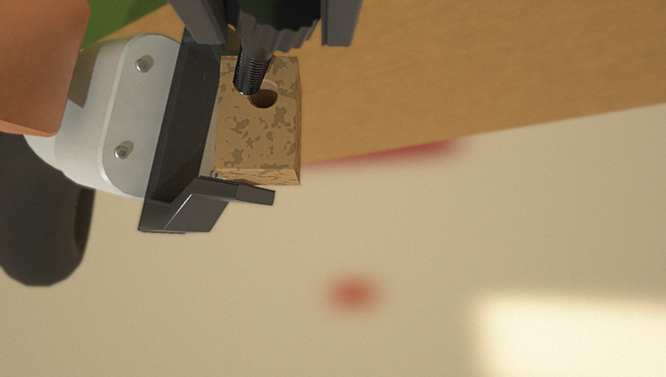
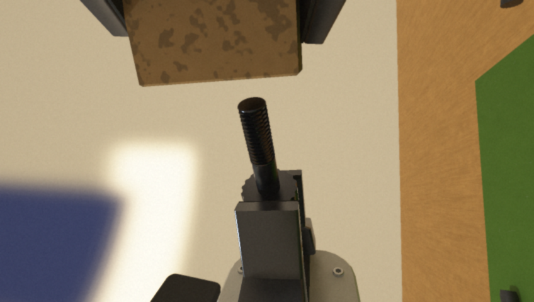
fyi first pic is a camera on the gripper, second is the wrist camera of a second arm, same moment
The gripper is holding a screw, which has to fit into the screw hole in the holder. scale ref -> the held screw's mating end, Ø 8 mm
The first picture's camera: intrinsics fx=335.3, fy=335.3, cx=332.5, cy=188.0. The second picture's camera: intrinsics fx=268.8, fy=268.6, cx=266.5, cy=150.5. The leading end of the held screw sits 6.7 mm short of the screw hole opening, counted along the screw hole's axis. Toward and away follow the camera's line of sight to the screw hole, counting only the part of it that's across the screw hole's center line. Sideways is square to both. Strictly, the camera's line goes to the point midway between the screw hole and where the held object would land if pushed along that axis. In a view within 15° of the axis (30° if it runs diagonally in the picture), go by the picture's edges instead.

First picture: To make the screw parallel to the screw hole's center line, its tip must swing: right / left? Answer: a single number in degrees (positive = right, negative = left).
+19
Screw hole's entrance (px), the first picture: (263, 93)
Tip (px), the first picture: (246, 83)
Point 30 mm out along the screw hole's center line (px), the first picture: (239, 32)
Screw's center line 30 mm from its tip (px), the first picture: (267, 16)
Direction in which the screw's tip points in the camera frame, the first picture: [-0.38, 0.18, 0.91]
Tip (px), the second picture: (251, 103)
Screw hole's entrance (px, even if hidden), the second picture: (252, 76)
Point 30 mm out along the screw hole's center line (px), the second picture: (261, 178)
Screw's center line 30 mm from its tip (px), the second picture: (267, 183)
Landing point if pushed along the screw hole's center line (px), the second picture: (248, 77)
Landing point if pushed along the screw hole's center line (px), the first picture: (251, 93)
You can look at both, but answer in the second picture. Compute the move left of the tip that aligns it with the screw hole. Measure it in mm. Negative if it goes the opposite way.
-1
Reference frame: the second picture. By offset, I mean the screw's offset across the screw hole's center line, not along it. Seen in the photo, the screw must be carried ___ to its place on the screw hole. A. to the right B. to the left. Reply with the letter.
A
